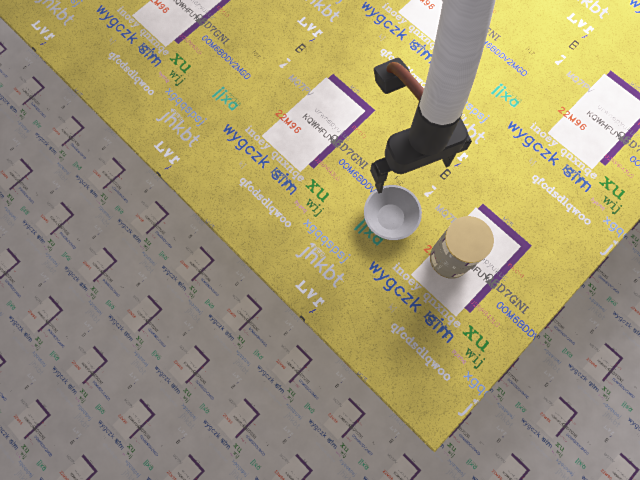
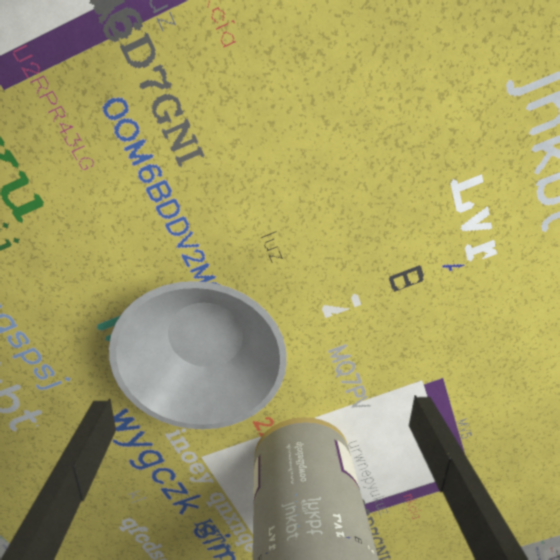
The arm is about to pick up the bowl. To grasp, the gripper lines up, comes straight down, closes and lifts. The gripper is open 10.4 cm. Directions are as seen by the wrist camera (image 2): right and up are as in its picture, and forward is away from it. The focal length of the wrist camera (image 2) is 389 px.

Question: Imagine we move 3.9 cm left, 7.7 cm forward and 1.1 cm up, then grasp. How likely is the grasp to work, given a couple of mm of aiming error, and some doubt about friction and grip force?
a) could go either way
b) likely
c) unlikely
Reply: b
